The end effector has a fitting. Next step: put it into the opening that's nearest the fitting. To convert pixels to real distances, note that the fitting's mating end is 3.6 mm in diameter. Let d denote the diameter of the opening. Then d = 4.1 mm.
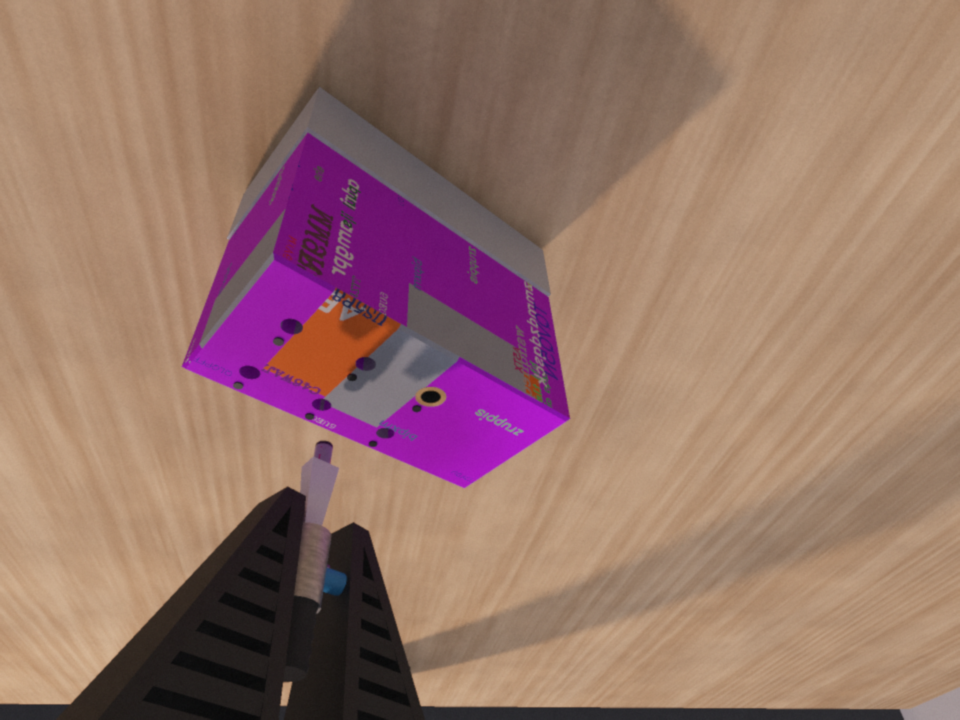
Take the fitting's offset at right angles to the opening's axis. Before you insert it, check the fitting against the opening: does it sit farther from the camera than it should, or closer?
Farther

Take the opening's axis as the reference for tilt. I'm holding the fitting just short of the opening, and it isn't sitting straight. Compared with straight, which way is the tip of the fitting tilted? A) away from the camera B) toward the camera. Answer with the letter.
A

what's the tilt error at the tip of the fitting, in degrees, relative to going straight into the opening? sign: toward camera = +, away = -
-3°

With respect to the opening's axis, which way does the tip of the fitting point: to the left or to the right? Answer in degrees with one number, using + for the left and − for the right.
-1

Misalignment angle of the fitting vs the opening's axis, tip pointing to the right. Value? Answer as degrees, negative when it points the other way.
1

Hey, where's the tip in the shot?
[324, 445]

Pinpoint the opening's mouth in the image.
[321, 404]

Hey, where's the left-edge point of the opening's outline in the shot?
[311, 403]

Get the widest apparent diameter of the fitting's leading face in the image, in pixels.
18

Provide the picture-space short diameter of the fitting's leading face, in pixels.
11

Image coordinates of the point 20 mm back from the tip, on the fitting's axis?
[308, 532]

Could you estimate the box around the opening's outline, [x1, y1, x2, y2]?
[311, 398, 331, 410]

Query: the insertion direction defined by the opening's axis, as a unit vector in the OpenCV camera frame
[-0.04, -0.72, 0.69]

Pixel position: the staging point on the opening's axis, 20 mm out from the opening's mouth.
[308, 486]

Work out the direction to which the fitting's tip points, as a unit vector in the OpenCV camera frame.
[-0.03, -0.69, 0.72]

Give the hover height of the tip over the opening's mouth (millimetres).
9

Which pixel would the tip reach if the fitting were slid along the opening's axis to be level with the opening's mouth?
[329, 409]

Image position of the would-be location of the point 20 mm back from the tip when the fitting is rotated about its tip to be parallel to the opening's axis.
[310, 535]
